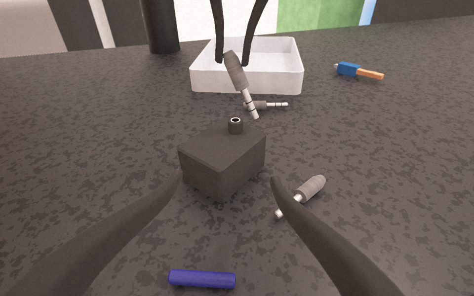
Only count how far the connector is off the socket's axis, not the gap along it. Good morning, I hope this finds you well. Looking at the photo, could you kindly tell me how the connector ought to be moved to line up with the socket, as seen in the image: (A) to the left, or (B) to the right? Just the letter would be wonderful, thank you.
A
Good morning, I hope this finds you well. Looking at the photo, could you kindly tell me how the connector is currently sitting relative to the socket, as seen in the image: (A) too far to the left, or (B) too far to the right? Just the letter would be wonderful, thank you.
B
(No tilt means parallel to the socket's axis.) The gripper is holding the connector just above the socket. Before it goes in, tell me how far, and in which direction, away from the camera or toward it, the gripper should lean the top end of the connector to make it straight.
9 degrees, toward the camera
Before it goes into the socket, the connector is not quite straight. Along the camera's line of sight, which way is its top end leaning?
Away from the camera
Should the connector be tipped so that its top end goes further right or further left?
right
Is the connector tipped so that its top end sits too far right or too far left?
left
